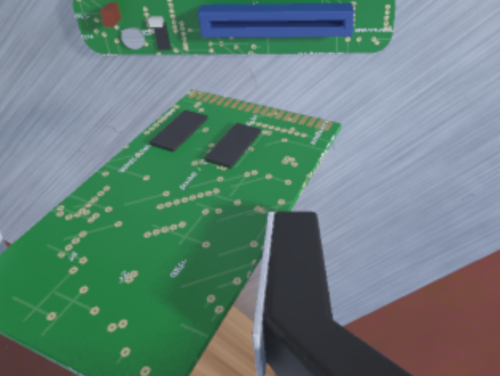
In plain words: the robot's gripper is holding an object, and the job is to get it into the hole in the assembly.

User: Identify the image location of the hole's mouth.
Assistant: (276, 25)
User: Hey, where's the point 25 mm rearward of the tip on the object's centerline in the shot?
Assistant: (206, 171)
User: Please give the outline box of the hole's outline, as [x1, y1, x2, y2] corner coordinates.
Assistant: [209, 21, 343, 28]
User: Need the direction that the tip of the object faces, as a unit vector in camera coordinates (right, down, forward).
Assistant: [0.40, -0.57, 0.71]
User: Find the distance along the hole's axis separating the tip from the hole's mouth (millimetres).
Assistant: 39.2 mm
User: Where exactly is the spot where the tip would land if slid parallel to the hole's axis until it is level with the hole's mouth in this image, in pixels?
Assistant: (274, 39)
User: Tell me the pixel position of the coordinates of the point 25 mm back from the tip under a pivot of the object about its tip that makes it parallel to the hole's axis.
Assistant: (251, 175)
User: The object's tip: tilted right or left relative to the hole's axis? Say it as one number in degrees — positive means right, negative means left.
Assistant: 22
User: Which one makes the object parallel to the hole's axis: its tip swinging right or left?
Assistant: left
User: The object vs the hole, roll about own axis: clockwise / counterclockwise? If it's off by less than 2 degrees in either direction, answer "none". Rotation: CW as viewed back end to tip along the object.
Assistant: none
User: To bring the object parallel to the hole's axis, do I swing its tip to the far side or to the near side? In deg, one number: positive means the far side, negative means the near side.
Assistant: 6
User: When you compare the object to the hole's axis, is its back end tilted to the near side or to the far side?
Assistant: far side
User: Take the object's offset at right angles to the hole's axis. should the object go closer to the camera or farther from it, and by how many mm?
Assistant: closer to the camera, 4.7 mm
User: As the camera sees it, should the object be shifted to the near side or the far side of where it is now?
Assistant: the near side
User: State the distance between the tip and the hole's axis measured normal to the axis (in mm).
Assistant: 4.7 mm
